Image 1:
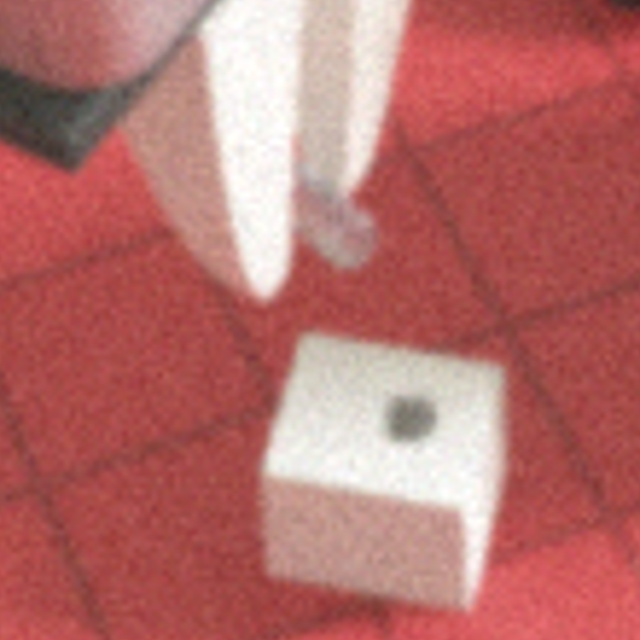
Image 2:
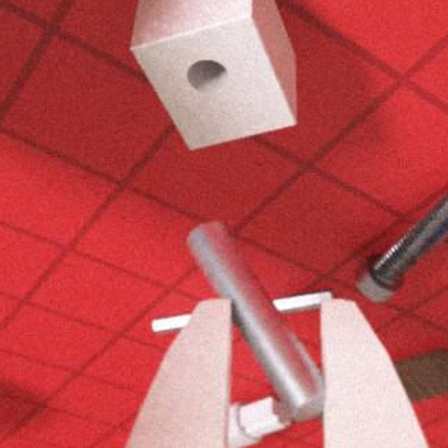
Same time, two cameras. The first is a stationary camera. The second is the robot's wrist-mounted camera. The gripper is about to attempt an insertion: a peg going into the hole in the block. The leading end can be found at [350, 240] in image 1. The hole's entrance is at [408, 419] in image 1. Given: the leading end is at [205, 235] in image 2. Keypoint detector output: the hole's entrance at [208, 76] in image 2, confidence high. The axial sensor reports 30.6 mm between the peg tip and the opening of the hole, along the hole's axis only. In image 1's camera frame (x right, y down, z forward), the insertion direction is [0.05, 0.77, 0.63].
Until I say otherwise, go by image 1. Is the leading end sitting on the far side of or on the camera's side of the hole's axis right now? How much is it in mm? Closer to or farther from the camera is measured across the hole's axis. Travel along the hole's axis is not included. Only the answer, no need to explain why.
3.3 mm to the far side
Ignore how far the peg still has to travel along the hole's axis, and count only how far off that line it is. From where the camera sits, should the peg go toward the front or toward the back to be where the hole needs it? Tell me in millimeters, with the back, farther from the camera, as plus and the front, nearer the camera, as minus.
-3.3 mm
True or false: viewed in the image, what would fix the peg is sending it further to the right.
True
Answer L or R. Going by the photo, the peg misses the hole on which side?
L
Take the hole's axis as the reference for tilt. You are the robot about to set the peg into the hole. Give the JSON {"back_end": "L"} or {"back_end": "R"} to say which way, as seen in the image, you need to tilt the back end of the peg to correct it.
{"back_end": "R"}
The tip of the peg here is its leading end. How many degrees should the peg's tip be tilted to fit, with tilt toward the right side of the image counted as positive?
-16.7°
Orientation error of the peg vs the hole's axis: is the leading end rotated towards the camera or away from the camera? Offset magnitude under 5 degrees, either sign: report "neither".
away
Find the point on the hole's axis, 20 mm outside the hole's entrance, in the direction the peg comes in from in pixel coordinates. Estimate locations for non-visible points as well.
[404, 316]
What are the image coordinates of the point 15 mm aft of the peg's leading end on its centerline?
[311, 209]
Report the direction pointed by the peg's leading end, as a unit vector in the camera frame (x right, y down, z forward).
[0.33, 0.41, 0.85]
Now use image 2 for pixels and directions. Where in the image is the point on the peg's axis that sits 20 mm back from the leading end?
[264, 329]
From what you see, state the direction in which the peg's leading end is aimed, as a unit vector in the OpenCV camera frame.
[-0.49, -0.72, 0.50]
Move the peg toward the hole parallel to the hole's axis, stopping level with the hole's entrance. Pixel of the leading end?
[214, 106]
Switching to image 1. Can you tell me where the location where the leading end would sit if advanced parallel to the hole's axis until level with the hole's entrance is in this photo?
[357, 399]
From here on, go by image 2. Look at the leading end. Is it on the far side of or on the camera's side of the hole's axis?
far side
